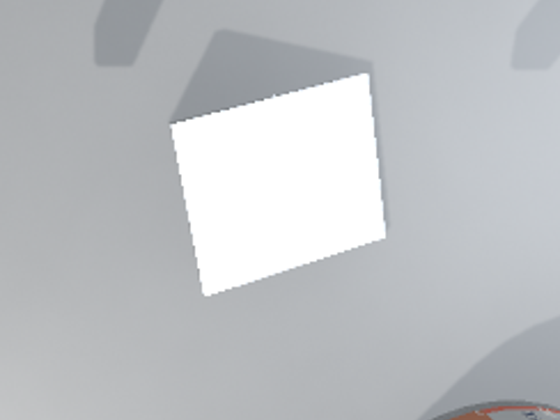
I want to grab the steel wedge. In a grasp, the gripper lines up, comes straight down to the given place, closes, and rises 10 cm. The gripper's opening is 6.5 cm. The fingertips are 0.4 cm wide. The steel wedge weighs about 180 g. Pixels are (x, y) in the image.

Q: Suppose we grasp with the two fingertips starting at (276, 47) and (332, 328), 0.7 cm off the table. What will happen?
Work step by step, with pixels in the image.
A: Way in: clear.
The fingers overlap it by 0.5 cm from their tips.
Width at the pads: 3.7 cm
Once gripped, the pads press on it about 5° from head-on.
Weight: about 180 g
Center of mass: (257, 189), 1.1 cm horizontally from the middle of where it's gripped
The pads can hold that.
Answer: It's held firmly, and lifts cleanly.
